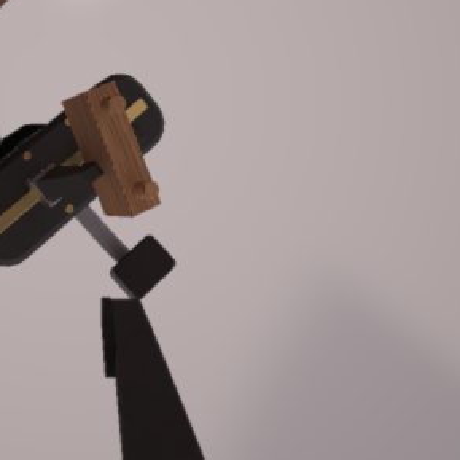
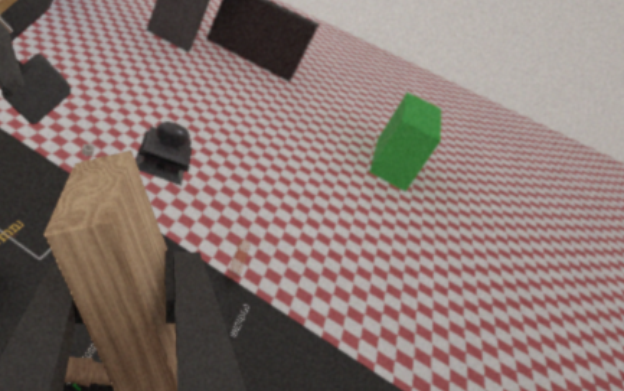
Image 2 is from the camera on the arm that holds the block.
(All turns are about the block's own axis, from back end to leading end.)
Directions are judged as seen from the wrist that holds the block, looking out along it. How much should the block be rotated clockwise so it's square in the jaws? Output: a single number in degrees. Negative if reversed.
17

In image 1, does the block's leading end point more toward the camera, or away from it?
toward

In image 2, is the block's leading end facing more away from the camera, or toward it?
away

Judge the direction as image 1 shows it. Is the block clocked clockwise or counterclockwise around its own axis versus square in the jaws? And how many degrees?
17° clockwise

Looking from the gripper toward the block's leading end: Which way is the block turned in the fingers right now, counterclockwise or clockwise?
counterclockwise
